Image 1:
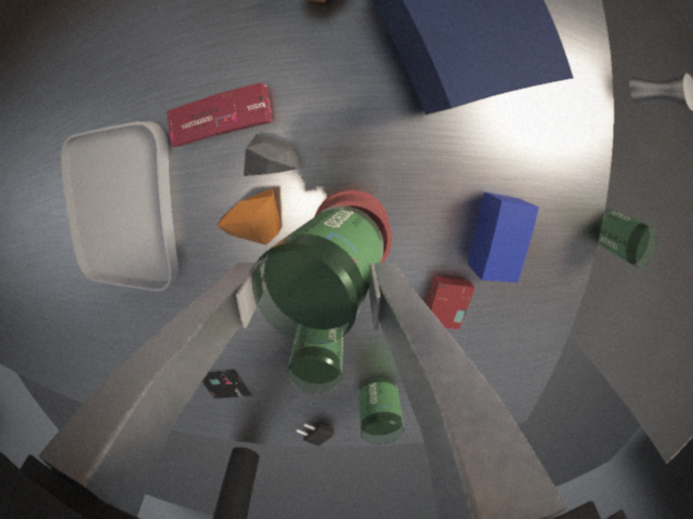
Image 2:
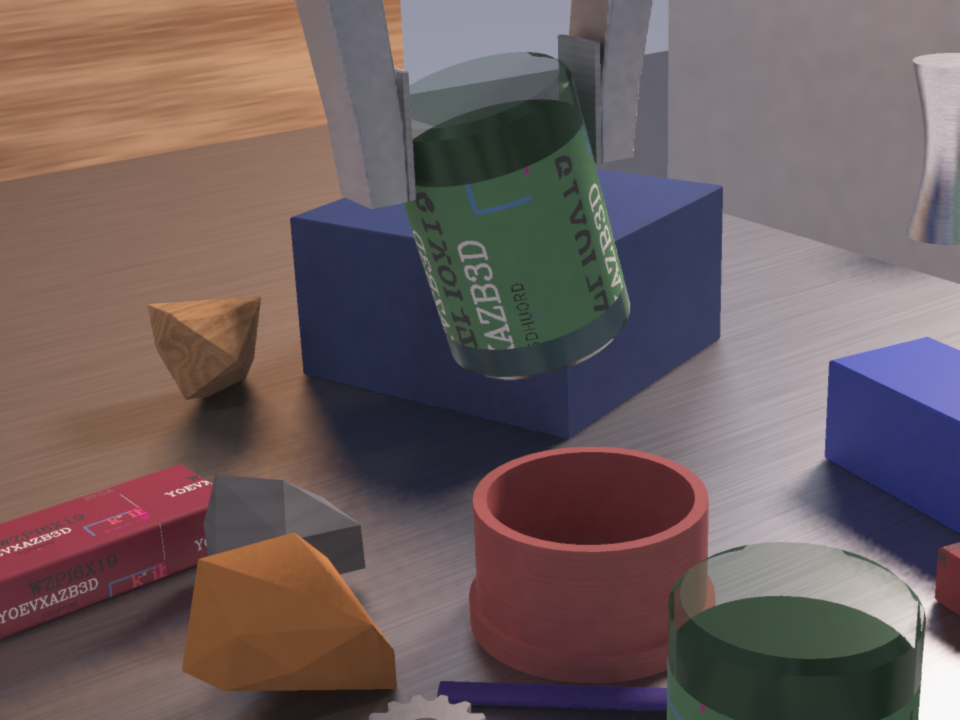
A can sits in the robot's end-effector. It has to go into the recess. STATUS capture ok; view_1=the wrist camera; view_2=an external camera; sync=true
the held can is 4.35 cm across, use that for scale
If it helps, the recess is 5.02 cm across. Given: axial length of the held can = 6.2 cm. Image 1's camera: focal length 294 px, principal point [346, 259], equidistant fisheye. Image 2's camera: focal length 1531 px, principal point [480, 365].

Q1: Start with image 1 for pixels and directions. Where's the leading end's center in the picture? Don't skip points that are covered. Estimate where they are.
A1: [344, 243]
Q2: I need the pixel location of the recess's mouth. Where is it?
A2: [351, 241]
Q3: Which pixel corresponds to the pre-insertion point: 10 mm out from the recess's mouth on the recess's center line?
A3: [351, 246]
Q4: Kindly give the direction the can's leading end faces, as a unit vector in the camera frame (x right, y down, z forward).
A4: [0.26, -0.38, 0.88]
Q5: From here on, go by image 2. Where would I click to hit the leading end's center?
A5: [541, 333]
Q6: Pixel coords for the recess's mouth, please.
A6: [590, 495]
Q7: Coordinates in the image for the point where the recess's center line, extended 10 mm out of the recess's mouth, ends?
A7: [589, 457]
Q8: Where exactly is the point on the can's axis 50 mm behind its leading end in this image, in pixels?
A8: [486, 141]
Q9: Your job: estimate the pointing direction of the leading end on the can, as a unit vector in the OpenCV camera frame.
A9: [0.26, 0.84, 0.48]
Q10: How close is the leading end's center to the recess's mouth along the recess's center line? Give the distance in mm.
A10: 39.0 mm
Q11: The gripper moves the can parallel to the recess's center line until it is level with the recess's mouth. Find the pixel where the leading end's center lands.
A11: [545, 481]
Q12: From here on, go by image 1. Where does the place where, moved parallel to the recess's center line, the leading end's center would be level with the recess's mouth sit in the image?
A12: [345, 223]
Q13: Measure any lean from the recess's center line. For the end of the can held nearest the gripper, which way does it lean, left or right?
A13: left
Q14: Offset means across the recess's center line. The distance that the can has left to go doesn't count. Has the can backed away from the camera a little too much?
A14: No
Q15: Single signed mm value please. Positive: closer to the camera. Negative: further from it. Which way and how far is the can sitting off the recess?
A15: 12.6
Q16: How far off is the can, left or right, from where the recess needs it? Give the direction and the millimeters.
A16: 4.1 mm left
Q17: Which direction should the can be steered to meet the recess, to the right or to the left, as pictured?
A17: It should be steered to the right.
